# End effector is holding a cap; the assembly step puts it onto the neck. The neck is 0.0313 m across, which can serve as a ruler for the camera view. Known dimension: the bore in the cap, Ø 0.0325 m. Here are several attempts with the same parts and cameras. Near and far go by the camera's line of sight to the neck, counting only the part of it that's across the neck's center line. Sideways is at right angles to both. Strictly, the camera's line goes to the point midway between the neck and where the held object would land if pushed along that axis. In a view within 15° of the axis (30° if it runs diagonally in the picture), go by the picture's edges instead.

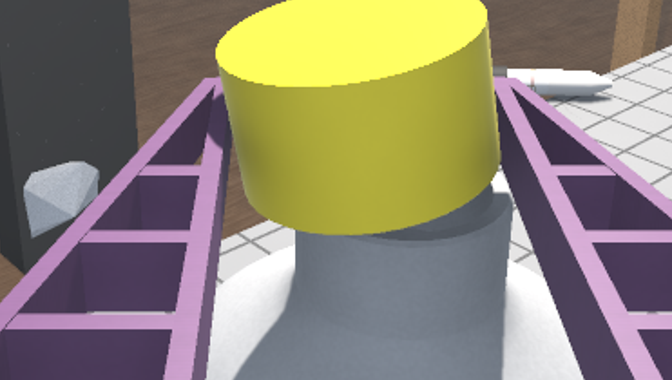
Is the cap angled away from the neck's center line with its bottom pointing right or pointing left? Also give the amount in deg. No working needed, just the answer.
10° right
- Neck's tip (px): (403, 185)
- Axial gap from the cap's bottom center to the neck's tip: 0.56 cm

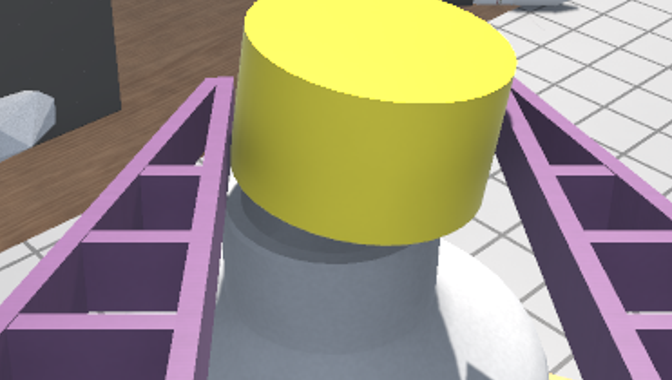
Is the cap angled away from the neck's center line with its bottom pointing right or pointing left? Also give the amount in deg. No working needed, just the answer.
7° left
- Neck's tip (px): (331, 195)
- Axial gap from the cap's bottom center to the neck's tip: 0.46 cm

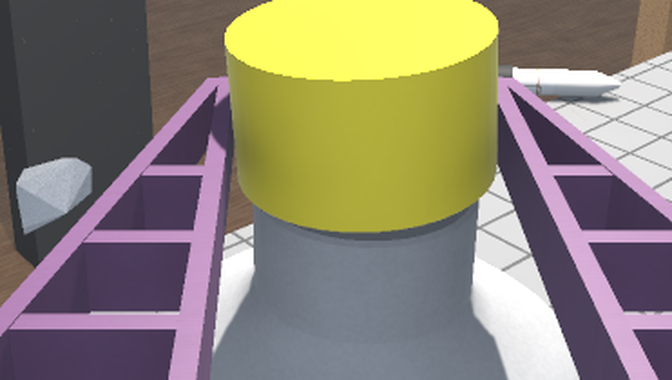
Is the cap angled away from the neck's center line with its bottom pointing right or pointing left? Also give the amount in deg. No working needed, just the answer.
4° right
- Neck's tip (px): (365, 183)
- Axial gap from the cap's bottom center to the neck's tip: 0.26 cm

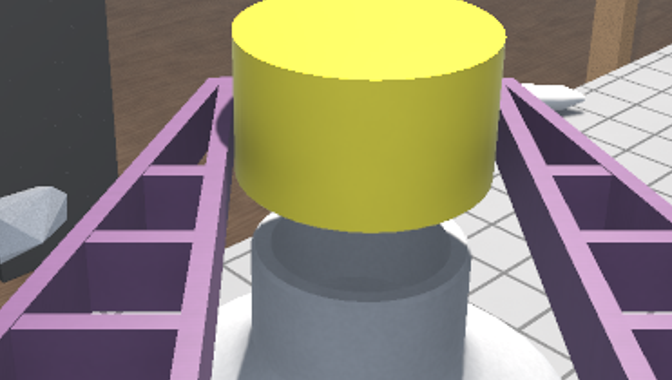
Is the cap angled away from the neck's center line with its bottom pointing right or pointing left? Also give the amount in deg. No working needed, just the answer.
0°
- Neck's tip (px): (360, 240)
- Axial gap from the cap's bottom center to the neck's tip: 1.17 cm

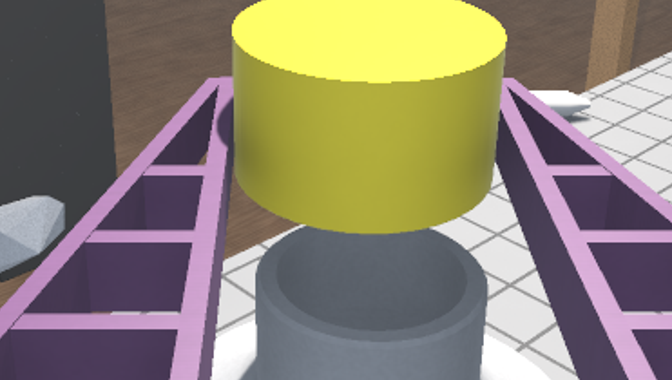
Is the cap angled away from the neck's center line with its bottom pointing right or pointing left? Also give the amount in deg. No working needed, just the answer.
0°
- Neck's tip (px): (371, 273)
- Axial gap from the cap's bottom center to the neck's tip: 1.17 cm

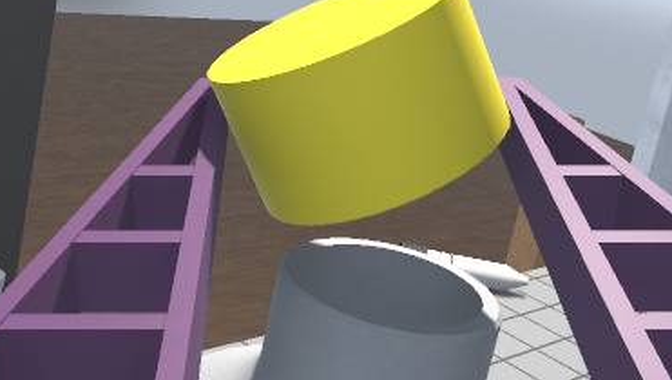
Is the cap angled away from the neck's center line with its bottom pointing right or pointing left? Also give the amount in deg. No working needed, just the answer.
32° right
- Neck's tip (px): (391, 282)
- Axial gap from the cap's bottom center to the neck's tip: 1.65 cm

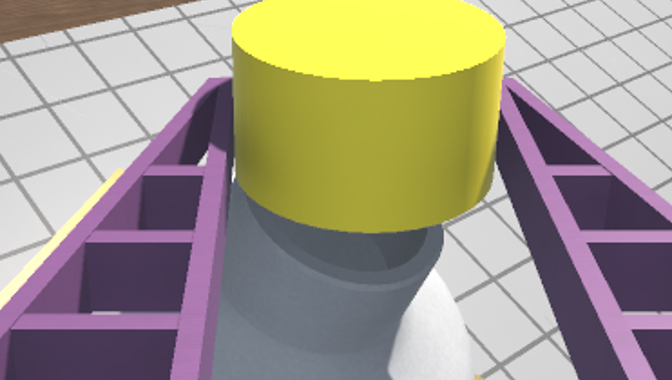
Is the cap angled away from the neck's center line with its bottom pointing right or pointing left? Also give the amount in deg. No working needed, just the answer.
22° right
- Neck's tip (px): (344, 199)
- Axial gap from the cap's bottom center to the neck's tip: 0.73 cm

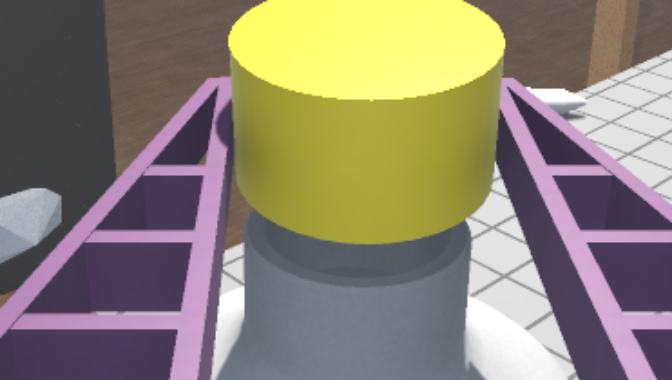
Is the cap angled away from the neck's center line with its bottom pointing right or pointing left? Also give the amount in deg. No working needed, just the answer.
1° right
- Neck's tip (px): (356, 226)
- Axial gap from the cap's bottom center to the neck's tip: 0.67 cm
